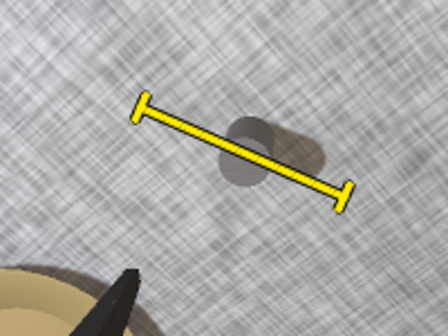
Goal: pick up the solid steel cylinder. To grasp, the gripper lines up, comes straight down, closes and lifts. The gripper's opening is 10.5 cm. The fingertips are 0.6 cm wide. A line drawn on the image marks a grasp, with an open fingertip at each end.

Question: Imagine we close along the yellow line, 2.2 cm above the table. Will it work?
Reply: Yes.
